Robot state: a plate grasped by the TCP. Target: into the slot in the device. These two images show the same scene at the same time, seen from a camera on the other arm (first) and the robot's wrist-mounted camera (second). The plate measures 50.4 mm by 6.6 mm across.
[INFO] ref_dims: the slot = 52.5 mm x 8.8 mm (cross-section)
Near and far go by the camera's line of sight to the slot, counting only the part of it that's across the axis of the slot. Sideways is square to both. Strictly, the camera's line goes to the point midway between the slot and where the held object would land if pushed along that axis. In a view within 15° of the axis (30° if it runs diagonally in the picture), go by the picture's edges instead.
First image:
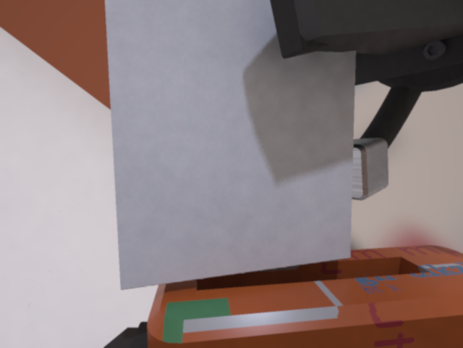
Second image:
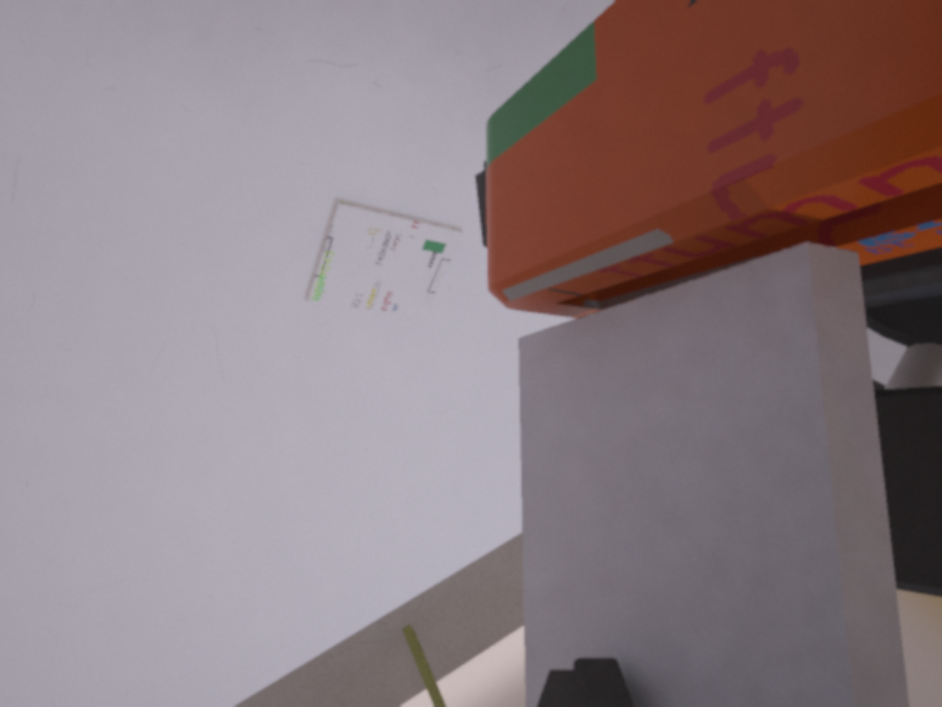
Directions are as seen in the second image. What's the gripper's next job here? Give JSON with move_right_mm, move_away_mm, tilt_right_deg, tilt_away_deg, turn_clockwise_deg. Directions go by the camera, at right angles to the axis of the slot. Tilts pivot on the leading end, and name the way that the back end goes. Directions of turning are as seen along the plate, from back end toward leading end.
{"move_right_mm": 12.7, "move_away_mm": -9.0, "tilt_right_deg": 0, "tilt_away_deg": 0, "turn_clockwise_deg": 8}

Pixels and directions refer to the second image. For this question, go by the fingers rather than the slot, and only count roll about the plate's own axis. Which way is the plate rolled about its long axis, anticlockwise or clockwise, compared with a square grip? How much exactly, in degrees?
23 degrees clockwise
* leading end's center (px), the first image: x=244, y=266
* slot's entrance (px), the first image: x=311, y=271
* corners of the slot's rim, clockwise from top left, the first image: x=196, y=270, x=400, y=256, x=430, y=272, x=196, y=290
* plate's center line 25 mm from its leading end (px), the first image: x=242, y=153
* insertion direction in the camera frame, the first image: [0.01, 1.00, 0.09]
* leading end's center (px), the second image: x=634, y=307
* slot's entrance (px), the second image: x=750, y=257
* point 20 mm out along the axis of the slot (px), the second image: x=767, y=452
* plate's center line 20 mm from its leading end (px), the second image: x=642, y=466
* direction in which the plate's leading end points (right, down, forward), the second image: [-0.01, -0.99, 0.14]
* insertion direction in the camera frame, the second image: [-0.01, -0.99, 0.14]
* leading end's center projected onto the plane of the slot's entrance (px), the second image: x=633, y=290
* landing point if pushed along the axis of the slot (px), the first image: x=244, y=275

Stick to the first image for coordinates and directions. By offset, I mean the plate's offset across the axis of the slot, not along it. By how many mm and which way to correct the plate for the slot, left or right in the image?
15.0 mm right

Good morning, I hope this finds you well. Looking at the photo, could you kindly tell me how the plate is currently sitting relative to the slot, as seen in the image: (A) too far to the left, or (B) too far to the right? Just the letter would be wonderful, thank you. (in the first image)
A
